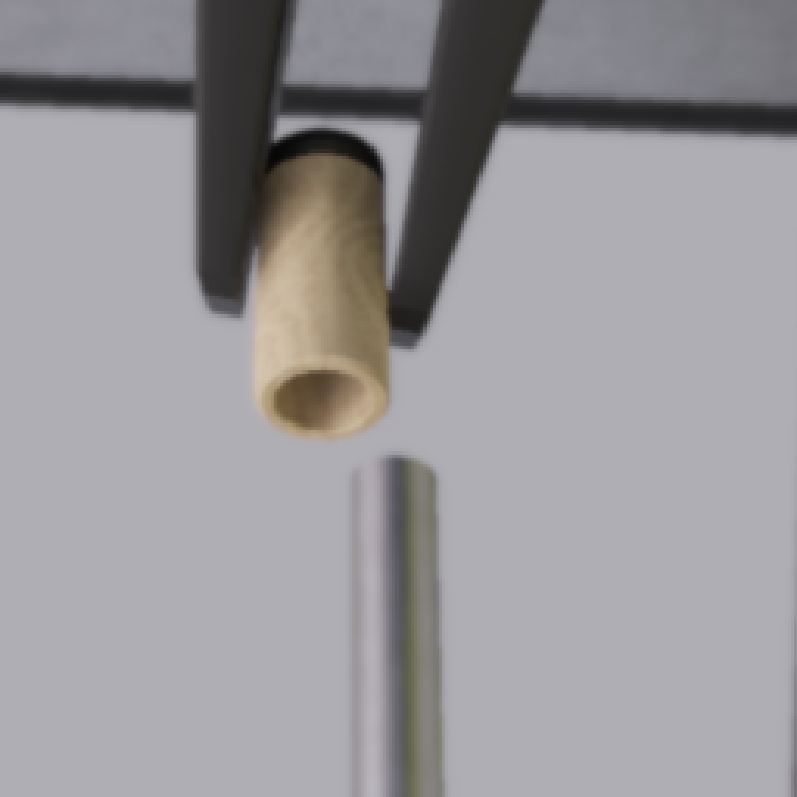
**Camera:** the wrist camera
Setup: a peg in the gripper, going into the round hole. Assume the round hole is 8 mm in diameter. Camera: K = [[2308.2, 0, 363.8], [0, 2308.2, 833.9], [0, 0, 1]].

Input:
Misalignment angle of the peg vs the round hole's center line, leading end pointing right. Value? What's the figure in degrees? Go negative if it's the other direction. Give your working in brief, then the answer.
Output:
Leading end at (393, 481)
20 mm back along its center line: (396, 723)
If it were straight, that would be at (399, 723)
The difference has a component of 2.8 px left
At about 14.81 px/mm, that's 2.8 / 14.81 = 0.2 mm
Its tail end leans asin(0.2 / 20) = 1° that way, so its leading end points right
=> 1

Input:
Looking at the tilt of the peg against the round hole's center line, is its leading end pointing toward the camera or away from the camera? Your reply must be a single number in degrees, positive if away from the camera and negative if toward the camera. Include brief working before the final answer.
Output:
If it were straight, the peg would be seen about 54° from end-on
It's seen about 54° from end-on
Its tail end leans 54 - 54 = 0°
=> 0

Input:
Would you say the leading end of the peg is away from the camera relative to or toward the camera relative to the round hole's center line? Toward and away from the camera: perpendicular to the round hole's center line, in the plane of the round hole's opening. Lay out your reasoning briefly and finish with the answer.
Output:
Leading end at (393, 481), round hole at (323, 402)
Gap along the axis ≈ 20.4 mm
Pushed straight in, it lands at (387, 261)
Its miss has a component of 140.0 px toward the camera
Scale that way ≈ 8.28 px/mm
Offset = 140.0 / 8.28 = 16.9 mm
=> toward
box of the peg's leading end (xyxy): [349, 455, 437, 507]
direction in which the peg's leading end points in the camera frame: [0.00, -0.89, 0.46]
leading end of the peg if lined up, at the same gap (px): (324, 611)
